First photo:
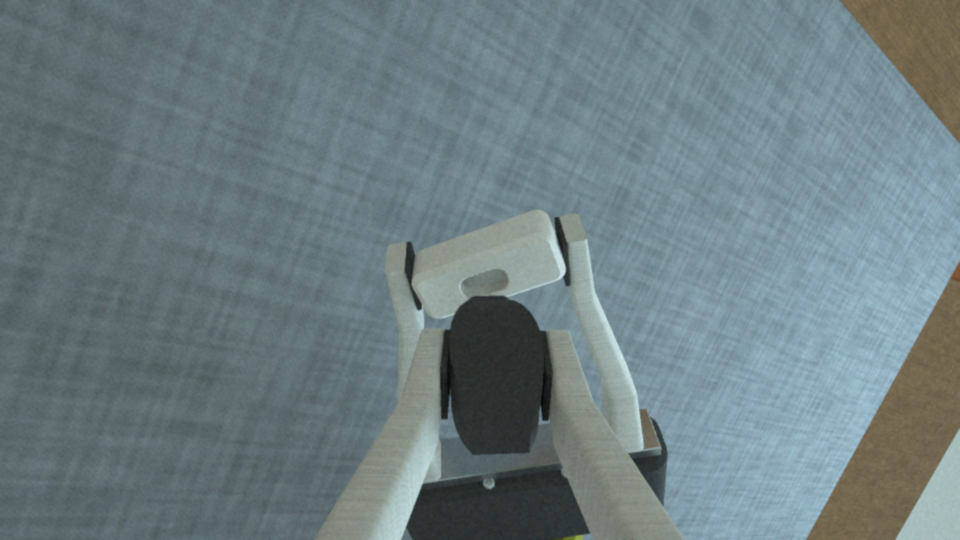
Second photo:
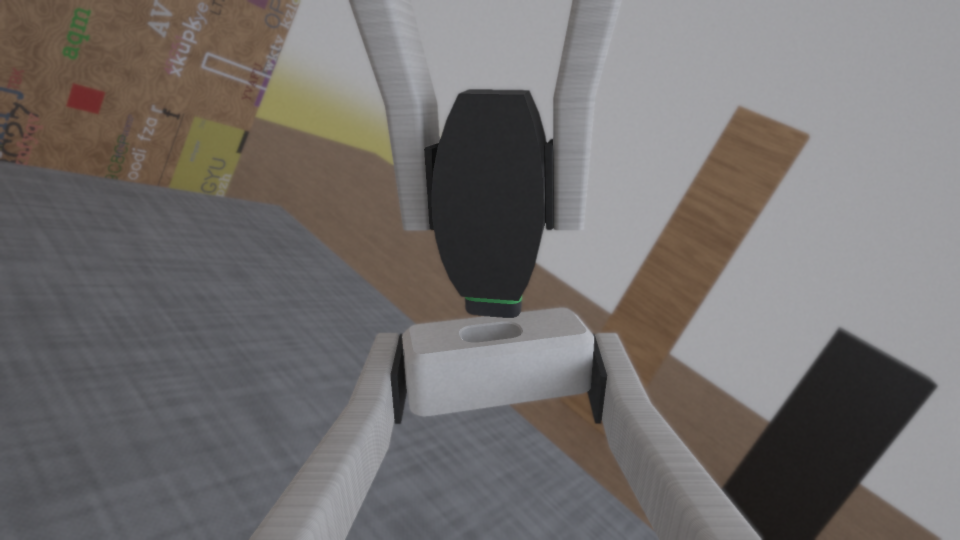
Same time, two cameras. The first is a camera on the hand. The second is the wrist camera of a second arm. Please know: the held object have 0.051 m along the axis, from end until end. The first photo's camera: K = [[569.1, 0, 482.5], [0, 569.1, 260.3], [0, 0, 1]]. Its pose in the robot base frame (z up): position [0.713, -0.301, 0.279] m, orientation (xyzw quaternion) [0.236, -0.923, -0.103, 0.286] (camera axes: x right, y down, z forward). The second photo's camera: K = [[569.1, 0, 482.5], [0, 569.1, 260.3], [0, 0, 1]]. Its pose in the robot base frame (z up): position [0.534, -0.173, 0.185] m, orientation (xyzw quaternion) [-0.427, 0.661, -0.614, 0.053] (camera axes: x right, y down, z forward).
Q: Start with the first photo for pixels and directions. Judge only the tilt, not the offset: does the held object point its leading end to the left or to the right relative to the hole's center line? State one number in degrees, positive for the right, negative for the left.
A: -1.2
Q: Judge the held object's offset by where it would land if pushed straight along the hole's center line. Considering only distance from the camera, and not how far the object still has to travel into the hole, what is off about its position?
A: It is too far from the camera
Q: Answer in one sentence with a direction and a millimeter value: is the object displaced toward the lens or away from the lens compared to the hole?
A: It is displaced 2.4 mm away from the lens.
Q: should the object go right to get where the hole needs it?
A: no
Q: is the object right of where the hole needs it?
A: yes
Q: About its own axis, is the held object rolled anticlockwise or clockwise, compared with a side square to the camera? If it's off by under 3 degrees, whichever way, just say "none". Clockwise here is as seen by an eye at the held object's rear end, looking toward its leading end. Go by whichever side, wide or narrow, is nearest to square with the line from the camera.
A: Clockwise
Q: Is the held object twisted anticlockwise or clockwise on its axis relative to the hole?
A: Clockwise
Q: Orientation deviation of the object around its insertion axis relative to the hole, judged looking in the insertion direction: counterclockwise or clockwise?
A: clockwise
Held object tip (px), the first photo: x=488, y=304
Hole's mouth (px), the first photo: x=484, y=284
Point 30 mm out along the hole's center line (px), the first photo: x=488, y=349
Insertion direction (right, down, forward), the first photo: [-0.03, -0.54, 0.84]
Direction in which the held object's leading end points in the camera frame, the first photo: [-0.05, -0.53, 0.84]
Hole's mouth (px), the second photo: x=490, y=331
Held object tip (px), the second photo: x=493, y=310
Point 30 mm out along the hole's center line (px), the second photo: x=488, y=215
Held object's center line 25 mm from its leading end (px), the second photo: x=494, y=210
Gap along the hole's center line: 7.0 mm
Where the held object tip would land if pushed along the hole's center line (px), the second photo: x=493, y=336
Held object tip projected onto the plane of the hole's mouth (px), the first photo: x=487, y=290
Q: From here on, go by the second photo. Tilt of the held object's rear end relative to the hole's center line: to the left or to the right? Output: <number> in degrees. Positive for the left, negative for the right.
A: -1.2
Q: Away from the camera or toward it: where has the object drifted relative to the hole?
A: Toward it
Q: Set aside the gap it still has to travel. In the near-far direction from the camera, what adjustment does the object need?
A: Move it farther from the camera.
